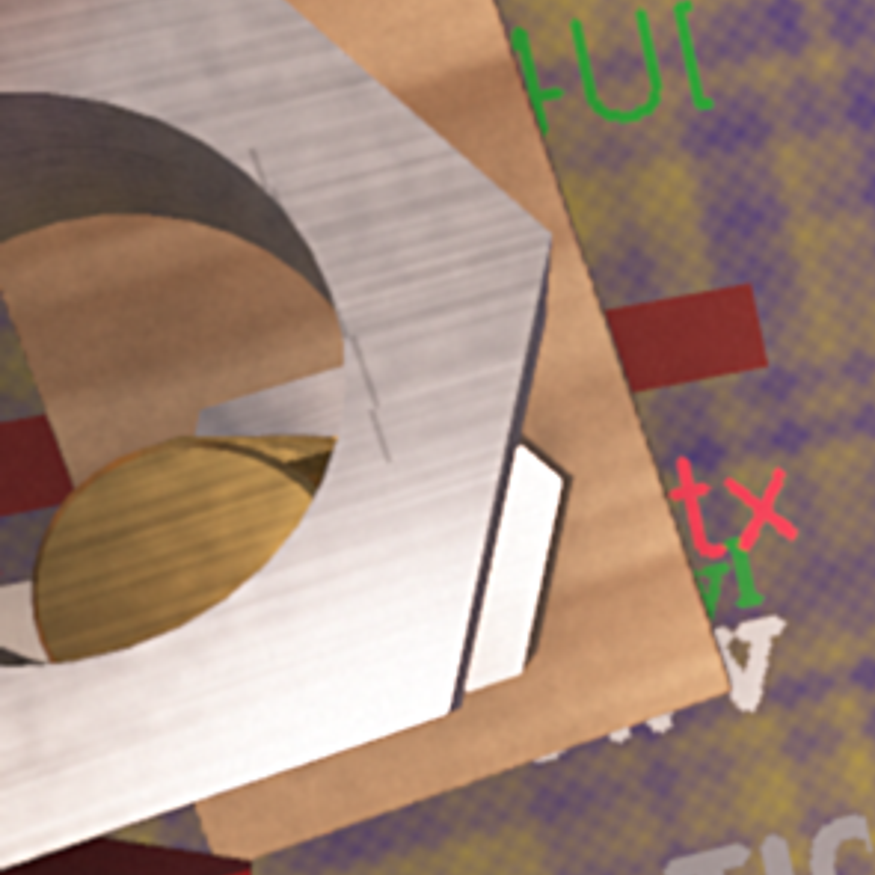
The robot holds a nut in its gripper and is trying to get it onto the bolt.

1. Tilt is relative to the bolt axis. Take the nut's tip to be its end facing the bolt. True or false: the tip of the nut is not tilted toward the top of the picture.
True
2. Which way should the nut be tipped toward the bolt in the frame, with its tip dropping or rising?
rising
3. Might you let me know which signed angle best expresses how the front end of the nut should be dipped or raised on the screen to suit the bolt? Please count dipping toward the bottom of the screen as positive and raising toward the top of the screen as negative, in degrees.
-8°
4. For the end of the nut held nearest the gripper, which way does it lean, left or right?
right
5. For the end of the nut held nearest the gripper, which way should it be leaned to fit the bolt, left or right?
left
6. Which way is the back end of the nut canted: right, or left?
It's canted right.
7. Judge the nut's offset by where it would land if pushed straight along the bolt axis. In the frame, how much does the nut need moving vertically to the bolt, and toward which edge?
8 mm, toward the bottom edge
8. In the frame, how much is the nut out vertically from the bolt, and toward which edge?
8 mm, toward the top edge
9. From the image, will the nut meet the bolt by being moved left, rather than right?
Yes
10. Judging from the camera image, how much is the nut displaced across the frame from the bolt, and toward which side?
5 mm toward the right
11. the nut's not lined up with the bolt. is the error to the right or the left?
to the right
